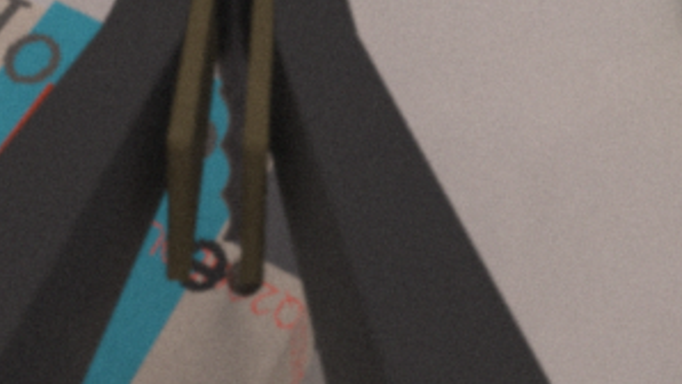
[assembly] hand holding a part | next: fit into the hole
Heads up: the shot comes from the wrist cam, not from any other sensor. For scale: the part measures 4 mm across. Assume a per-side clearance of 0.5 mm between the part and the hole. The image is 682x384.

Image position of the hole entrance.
(245, 276)

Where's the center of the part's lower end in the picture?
(236, 232)

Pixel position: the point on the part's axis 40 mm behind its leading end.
(236, 23)

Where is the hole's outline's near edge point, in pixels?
(247, 295)

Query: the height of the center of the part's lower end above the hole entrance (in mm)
8 mm

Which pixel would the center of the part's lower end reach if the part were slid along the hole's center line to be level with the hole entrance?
(238, 259)

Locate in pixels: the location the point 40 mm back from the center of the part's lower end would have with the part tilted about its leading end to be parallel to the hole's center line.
(220, 56)

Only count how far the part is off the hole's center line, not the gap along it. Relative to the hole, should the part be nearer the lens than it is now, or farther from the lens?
Nearer

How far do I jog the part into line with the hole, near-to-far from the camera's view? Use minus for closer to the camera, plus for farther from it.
-2 mm

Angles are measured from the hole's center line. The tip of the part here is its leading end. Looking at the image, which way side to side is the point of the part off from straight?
Left

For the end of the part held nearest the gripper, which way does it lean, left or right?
right

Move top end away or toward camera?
toward
